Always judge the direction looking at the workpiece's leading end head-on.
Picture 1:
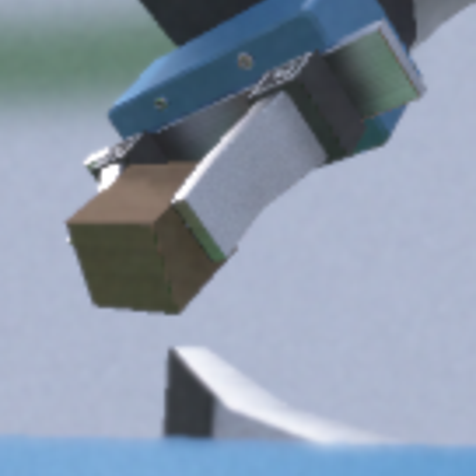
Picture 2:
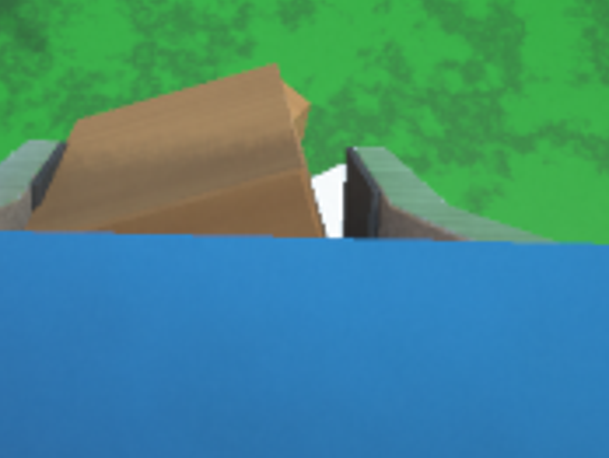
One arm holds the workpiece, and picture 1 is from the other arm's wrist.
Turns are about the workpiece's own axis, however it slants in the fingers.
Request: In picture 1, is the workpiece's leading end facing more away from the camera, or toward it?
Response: toward

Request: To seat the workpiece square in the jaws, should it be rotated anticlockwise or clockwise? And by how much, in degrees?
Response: 18° anticlockwise
